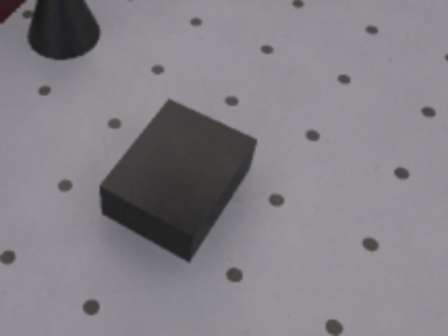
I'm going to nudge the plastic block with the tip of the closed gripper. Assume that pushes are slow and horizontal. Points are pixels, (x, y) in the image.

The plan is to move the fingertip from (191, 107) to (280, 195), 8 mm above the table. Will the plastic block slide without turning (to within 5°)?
No.
